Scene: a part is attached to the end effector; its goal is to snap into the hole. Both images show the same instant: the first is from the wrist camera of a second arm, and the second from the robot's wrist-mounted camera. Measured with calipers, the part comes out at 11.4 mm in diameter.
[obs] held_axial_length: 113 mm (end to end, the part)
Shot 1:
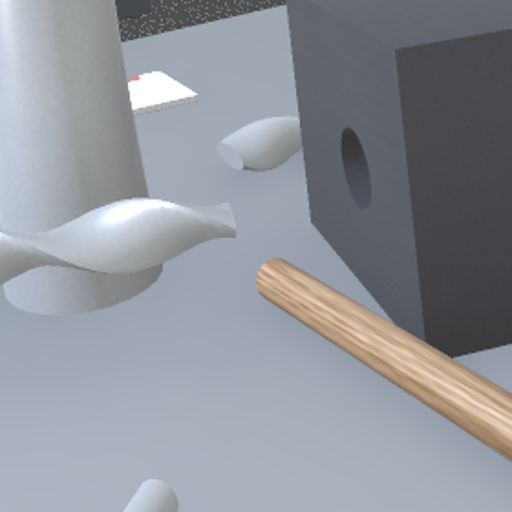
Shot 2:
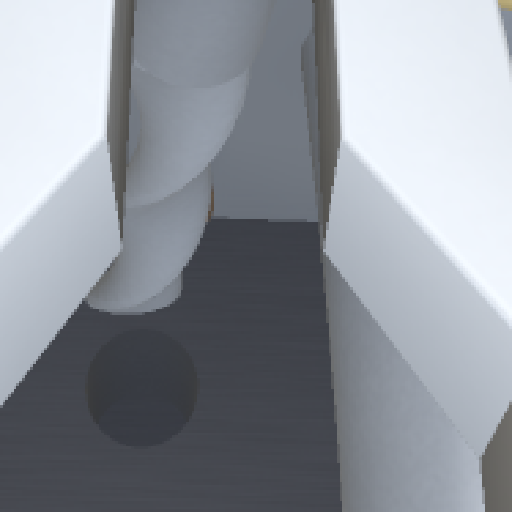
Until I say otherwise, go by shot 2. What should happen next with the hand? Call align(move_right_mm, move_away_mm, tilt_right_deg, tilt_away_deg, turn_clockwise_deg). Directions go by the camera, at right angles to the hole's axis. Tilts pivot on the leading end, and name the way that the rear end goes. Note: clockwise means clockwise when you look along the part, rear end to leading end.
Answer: align(1.0, -4.0, -5, 1, 0)
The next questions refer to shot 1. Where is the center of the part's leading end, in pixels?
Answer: (231, 219)
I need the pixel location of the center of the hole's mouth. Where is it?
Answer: (355, 168)
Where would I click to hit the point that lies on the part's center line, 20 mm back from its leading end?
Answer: (110, 238)
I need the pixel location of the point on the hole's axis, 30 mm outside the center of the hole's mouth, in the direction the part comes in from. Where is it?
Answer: (183, 202)
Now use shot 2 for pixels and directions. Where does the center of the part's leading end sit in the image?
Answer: (132, 291)
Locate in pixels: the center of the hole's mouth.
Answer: (141, 386)
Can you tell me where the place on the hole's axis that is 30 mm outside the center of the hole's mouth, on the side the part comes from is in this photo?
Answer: (141, 304)
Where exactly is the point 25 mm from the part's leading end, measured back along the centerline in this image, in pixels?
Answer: (151, 207)
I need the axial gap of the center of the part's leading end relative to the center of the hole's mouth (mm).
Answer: 22.7
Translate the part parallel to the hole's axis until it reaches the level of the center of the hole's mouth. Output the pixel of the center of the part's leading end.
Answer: (133, 353)
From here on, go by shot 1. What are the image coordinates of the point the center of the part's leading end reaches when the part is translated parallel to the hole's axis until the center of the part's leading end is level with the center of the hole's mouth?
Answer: (360, 193)
